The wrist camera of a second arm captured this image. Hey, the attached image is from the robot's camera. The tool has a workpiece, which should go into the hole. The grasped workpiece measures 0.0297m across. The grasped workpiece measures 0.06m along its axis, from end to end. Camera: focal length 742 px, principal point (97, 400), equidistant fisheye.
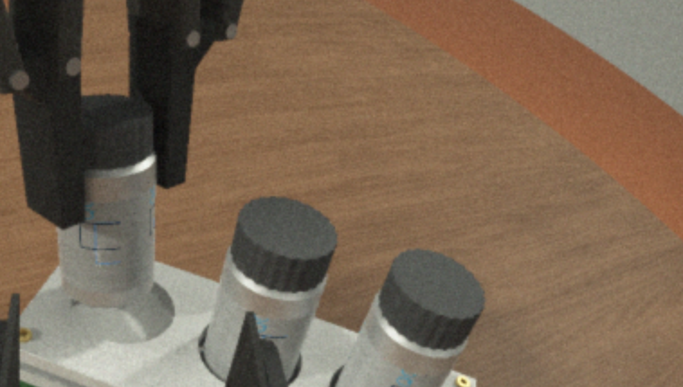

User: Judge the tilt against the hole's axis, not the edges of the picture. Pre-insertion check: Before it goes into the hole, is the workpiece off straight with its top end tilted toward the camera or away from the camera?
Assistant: Its top end is tilted 6.7° away from the camera.
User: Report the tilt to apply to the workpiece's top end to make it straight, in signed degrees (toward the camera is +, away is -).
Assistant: +6.7°
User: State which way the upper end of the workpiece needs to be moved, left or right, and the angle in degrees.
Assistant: Right, 6.0 degrees
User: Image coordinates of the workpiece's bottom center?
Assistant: (107, 284)
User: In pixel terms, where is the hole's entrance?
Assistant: (123, 306)
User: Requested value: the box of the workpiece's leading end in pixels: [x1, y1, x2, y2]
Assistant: [67, 262, 147, 308]
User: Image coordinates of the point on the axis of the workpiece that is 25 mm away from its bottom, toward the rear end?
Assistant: (105, 217)
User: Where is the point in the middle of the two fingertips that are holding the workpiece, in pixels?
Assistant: (108, 193)
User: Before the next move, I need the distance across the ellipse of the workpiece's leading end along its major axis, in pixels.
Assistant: 80
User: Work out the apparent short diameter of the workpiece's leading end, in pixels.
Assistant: 45
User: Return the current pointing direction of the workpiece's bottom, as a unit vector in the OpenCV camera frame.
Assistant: [0.03, 0.72, 0.69]
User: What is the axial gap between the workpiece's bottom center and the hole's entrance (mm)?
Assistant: 8.0
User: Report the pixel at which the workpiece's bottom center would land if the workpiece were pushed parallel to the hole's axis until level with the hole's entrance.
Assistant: (105, 302)
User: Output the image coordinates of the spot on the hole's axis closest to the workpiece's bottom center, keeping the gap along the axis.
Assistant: (125, 288)
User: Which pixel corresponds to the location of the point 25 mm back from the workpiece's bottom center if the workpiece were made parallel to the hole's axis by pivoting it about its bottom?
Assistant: (113, 222)
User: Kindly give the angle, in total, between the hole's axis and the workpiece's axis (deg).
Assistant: 9.0
